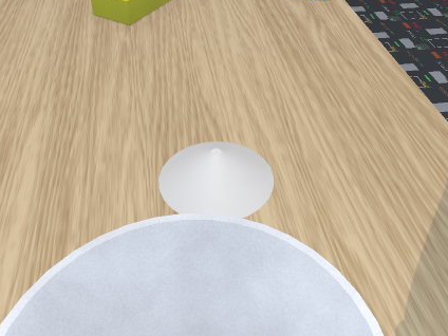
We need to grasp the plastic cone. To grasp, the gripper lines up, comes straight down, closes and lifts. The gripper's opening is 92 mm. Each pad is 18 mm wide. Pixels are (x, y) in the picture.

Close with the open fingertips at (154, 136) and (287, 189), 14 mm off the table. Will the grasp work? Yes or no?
No
